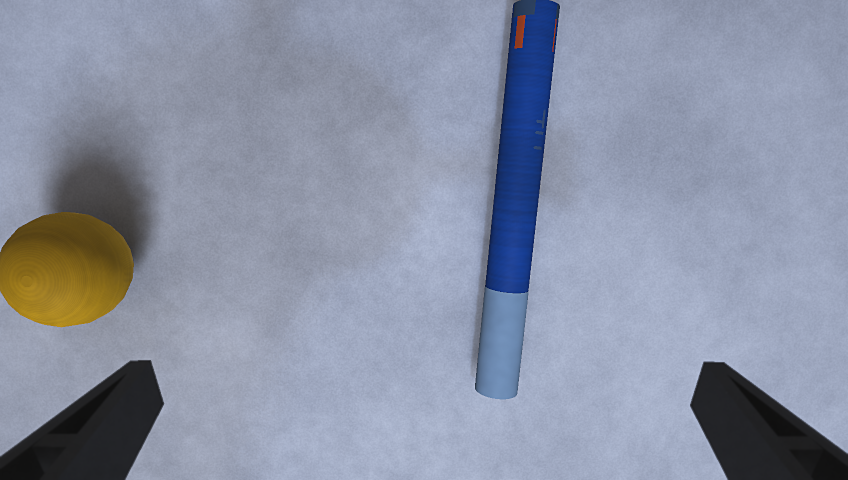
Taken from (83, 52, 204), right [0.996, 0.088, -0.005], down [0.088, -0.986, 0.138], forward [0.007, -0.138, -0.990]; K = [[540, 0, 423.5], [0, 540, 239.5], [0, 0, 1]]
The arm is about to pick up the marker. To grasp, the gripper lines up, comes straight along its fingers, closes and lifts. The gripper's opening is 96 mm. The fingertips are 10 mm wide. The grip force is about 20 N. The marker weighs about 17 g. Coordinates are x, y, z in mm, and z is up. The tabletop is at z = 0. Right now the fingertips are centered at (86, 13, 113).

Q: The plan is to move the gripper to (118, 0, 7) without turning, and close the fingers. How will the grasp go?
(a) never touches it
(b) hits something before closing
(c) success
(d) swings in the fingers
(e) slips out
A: c

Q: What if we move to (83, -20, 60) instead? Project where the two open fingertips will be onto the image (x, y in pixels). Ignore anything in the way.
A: (235, 418) and (573, 419)
